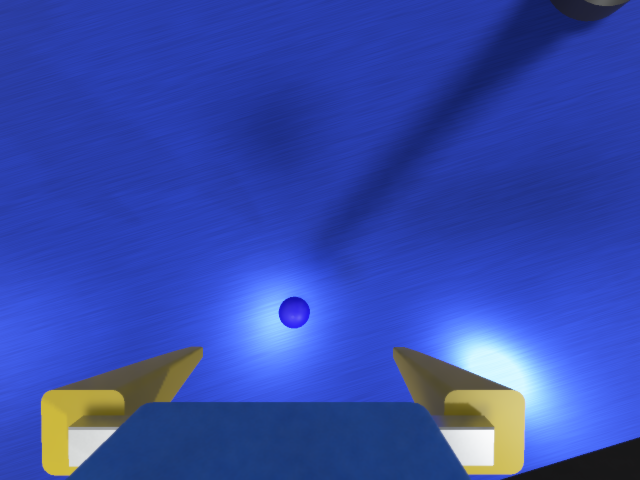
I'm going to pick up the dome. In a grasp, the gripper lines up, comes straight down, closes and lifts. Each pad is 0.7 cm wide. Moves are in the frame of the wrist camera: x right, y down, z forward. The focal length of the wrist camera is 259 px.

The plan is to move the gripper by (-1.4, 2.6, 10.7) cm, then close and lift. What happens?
The fingers miss it, and close on air.

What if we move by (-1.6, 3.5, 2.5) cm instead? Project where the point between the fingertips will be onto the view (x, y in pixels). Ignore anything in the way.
(277, 390)

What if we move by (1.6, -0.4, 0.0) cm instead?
(327, 345)

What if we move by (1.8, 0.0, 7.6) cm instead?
(326, 312)

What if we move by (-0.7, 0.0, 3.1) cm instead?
(292, 331)

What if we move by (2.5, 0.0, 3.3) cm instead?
(339, 330)

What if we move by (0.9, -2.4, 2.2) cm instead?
(315, 298)

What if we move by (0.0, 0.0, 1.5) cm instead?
(300, 341)

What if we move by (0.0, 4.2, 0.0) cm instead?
(298, 429)
